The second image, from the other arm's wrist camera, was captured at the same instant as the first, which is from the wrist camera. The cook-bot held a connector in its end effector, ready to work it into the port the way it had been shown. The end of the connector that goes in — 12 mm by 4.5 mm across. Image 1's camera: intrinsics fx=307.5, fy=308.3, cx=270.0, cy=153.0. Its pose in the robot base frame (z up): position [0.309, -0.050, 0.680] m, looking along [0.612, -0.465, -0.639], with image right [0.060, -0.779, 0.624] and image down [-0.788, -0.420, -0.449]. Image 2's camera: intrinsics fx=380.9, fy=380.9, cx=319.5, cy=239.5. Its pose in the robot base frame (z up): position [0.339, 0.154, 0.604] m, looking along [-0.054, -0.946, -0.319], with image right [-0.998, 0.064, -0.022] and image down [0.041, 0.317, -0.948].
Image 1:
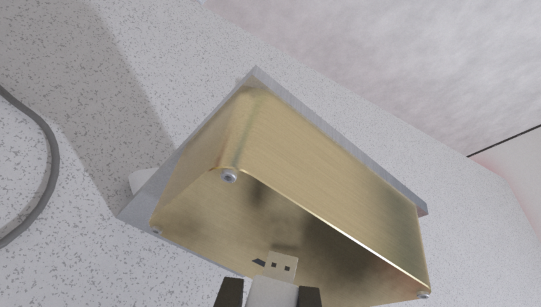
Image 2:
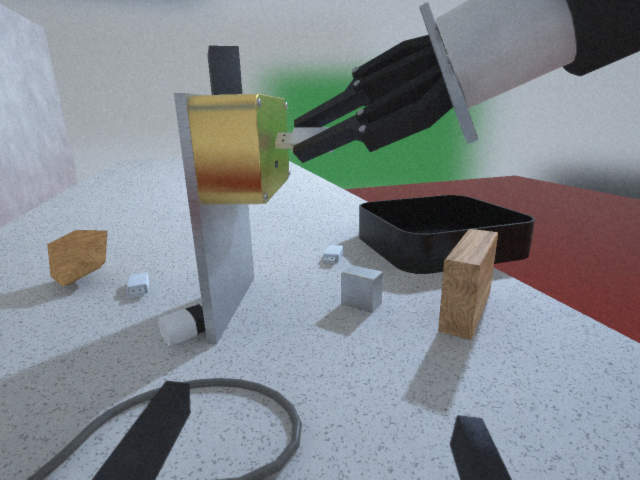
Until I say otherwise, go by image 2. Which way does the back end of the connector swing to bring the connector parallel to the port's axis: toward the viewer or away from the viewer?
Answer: away
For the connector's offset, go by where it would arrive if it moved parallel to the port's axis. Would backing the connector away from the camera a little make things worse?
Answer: No
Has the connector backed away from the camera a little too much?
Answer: No
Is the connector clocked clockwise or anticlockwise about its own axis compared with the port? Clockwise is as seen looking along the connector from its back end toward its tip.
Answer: anticlockwise
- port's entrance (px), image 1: (265, 265)
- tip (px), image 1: (283, 256)
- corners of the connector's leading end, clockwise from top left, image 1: (269, 249), (298, 257), (297, 262), (268, 255)
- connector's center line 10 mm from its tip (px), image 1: (277, 279)
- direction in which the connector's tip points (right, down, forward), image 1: [0.25, -0.66, 0.71]
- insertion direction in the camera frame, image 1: [0.17, -0.72, 0.67]
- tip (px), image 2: (276, 140)
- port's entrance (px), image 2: (276, 164)
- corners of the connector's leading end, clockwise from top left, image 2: (277, 132), (279, 137), (275, 148), (274, 143)
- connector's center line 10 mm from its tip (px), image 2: (290, 140)
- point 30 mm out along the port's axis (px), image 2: (316, 163)
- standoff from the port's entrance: 1.9 mm
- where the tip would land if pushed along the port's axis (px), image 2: (274, 140)
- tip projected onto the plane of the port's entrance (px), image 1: (283, 251)
